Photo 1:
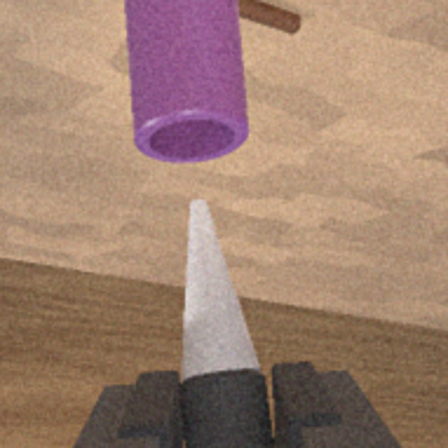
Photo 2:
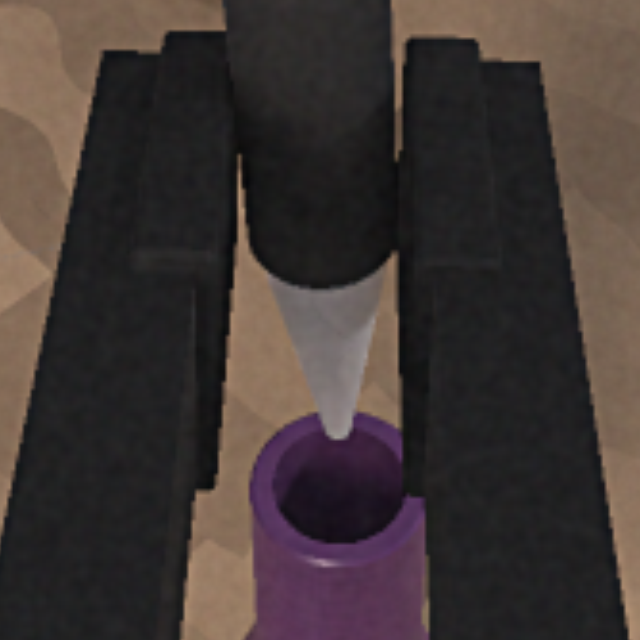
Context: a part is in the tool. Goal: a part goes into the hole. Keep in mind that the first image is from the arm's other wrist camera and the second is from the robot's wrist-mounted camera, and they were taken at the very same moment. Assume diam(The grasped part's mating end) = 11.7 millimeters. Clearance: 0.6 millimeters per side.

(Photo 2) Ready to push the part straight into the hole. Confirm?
No. Tilt the part's rear end 3° to the right and 6° toward the viewer, pivoting on its tip. Then guide it straight in.

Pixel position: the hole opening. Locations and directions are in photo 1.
[191, 139]

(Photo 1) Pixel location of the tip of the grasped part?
[198, 202]

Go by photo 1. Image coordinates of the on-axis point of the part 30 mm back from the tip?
[224, 403]

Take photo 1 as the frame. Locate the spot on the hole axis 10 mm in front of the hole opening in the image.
[196, 203]

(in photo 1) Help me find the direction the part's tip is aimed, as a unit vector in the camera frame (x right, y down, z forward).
[-0.13, -0.99, 0.05]

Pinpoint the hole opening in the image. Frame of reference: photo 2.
[339, 484]

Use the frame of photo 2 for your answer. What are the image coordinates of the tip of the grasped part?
[337, 429]

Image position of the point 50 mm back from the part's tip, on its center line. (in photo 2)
[309, 26]

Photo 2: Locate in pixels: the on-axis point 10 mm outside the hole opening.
[339, 428]

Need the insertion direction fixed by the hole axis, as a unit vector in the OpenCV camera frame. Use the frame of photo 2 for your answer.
[0.00, 0.62, 0.78]

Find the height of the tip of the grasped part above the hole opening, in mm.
9.7 mm

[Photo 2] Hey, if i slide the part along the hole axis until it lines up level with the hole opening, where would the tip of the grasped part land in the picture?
[337, 483]

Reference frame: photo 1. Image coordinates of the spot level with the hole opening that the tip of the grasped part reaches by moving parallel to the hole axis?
[193, 139]

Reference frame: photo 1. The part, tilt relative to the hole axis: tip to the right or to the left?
left

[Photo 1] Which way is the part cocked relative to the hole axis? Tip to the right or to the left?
left
